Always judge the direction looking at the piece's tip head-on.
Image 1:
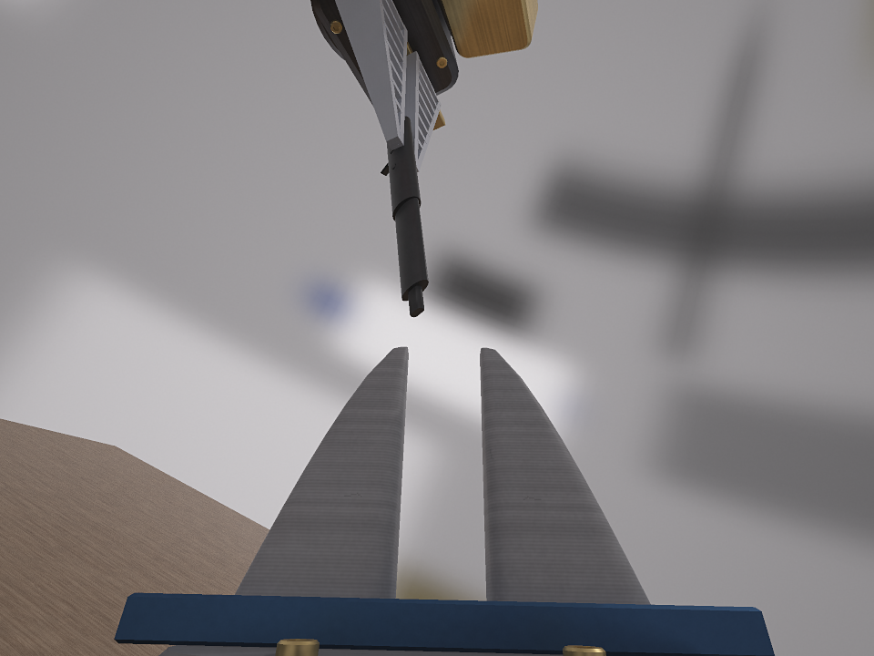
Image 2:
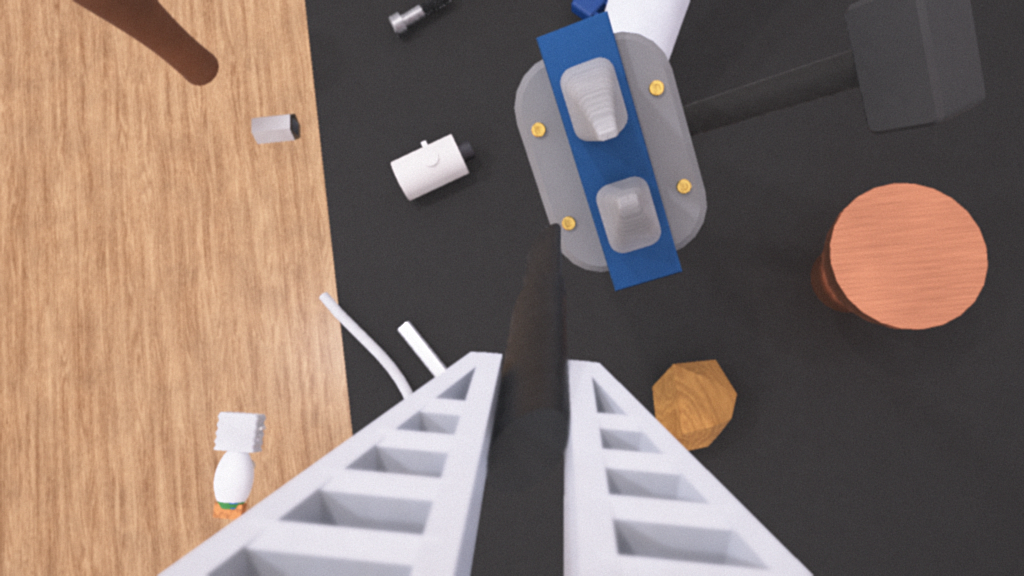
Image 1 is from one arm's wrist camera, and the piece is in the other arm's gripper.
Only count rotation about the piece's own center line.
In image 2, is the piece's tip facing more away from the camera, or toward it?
away
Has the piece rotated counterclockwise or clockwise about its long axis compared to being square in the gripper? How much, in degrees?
counterclockwise, 29 degrees
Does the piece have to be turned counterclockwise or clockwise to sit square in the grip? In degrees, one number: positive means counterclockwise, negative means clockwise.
-29
